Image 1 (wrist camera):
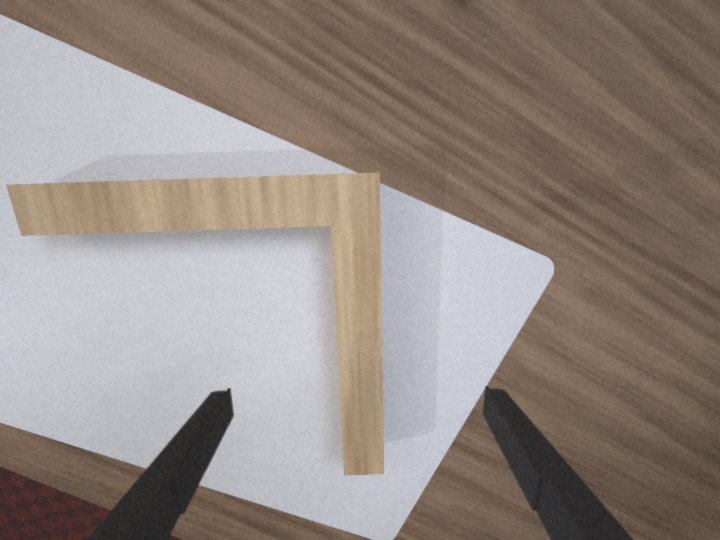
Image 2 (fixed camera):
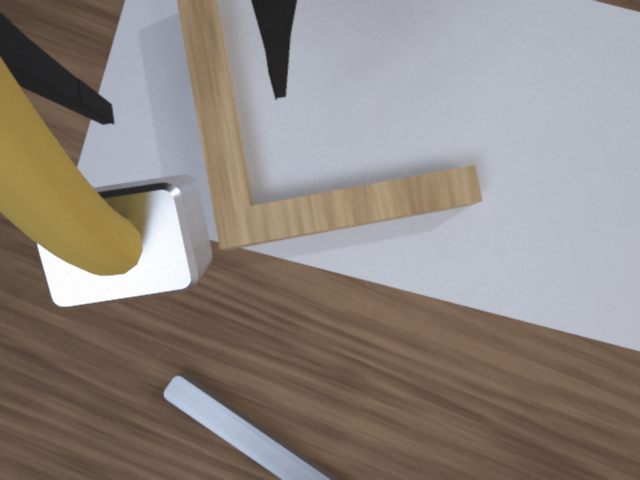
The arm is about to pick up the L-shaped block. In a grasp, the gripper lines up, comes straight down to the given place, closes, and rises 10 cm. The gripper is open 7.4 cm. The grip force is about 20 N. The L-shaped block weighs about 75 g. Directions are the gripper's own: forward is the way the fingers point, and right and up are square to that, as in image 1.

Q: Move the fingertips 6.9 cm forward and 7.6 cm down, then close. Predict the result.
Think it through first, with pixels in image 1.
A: Open fingertips: (289, 440) and (425, 439)
Their height above the table: 1.1 cm
Way in: clear.
The fingers overlap it by 1.0 cm from their tips.
Width at the pads: 2.0 cm
Once gripped, the pads press on it head-on.
Weight: about 75 g
Center of mass: (283, 277), 10.1 cm horizontally from the middle of where it's gripped
The pads can hold that.
Answer: It's held firmly, and lifts cleanly.
